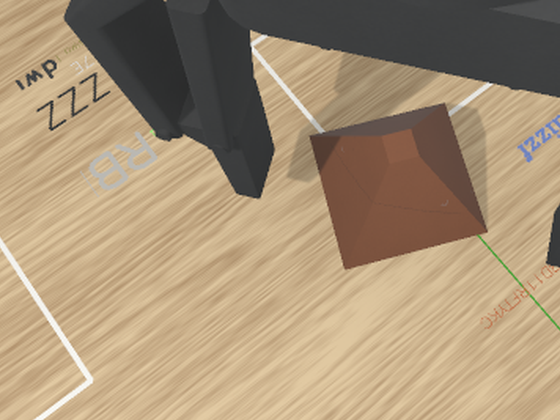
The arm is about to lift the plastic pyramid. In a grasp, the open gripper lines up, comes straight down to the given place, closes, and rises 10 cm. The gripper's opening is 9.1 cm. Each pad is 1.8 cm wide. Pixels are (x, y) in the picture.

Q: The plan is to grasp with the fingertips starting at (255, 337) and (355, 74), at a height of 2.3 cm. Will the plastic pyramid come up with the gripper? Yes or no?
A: No
